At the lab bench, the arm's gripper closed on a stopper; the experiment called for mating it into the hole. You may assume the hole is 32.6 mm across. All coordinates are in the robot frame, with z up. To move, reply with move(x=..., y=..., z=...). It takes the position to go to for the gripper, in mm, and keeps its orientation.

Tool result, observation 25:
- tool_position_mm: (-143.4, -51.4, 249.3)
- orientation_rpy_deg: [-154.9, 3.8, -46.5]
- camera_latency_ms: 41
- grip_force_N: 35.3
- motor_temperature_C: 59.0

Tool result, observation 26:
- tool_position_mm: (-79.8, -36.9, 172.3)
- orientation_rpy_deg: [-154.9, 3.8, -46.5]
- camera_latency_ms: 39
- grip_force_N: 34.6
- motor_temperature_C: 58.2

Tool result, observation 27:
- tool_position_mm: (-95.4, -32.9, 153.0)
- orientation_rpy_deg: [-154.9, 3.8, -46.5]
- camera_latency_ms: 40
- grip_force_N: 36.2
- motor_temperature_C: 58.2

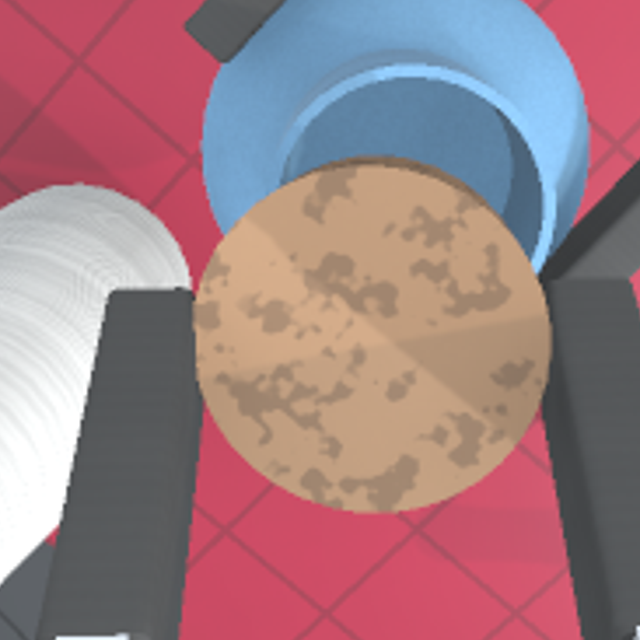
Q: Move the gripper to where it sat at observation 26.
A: move(x=-79.8, y=-36.9, z=172.3)
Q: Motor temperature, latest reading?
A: 58.2 C
